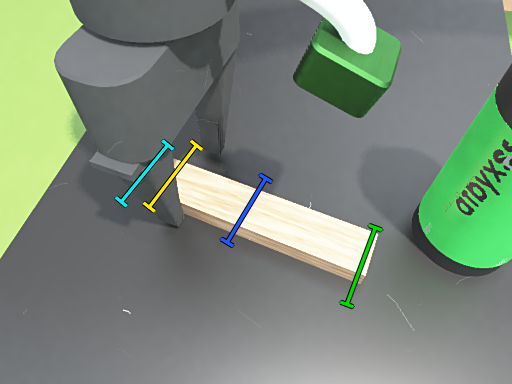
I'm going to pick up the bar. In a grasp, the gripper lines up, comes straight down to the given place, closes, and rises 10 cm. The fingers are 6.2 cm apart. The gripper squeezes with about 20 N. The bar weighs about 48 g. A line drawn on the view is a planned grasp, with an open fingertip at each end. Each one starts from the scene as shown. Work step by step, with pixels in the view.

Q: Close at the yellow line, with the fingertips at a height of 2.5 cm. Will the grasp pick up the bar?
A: Open fingertips: (149, 207) and (196, 145)
Way in: clear.
Between the pads: nothing. They close 1.0 cm short of it.
Answer: No

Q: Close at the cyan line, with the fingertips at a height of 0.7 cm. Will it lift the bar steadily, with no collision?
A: Open fingertips: (121, 201) and (167, 145)
Way in: clear.
Between the pads: nothing. They close 0.7 cm to the side of it.
Answer: No
